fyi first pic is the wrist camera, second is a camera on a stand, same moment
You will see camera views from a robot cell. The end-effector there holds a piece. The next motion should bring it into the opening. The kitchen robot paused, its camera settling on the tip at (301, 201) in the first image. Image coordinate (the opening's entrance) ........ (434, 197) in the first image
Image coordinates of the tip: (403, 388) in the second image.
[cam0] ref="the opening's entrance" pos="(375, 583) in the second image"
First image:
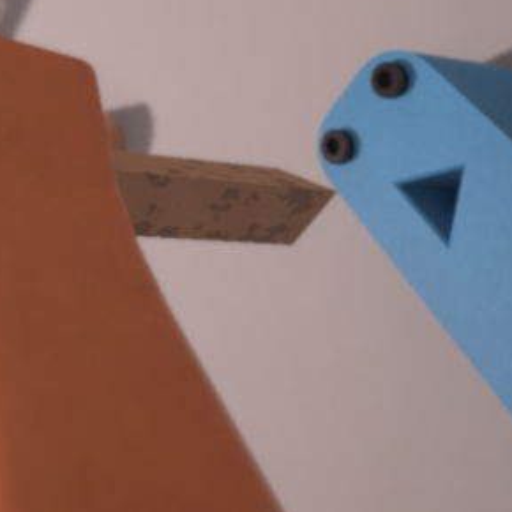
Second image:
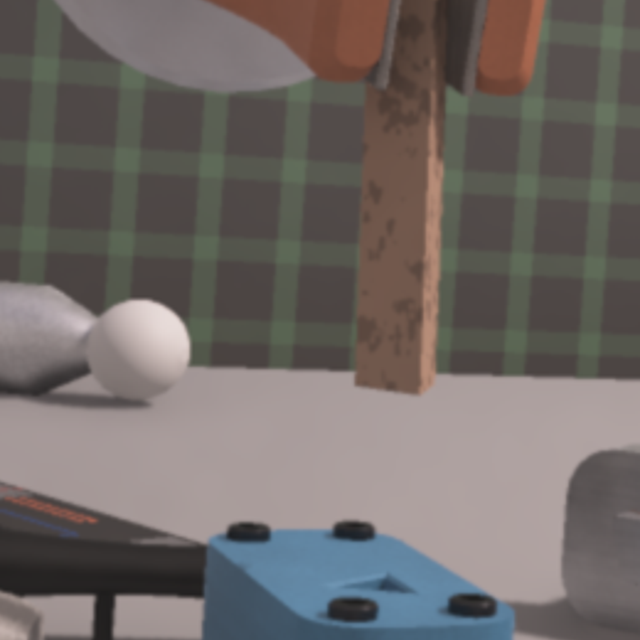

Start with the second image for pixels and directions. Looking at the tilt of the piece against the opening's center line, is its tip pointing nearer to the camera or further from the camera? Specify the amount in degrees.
Further, 1.3°

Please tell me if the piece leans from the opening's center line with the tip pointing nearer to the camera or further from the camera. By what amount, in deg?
Further, 1.3°

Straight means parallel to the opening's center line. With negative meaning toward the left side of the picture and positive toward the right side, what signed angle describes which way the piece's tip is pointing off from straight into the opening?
+1.9°

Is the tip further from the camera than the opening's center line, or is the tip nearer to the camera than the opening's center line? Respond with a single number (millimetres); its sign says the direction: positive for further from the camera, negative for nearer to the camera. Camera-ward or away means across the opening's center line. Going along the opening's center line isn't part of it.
0.6

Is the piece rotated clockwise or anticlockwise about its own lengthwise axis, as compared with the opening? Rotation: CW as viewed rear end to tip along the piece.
Clockwise

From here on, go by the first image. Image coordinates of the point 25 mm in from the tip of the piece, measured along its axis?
(138, 187)

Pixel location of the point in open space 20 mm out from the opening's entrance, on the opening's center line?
(325, 192)

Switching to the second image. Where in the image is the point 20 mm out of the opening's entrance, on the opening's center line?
(387, 413)

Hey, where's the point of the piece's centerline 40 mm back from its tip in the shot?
(415, 45)

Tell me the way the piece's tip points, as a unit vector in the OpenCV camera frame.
[-0.04, 1.00, 0.05]

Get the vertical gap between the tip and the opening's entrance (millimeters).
22.9 mm

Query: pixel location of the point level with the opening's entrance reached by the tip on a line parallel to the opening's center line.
(389, 583)

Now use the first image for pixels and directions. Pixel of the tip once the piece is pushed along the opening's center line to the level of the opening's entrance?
(426, 206)
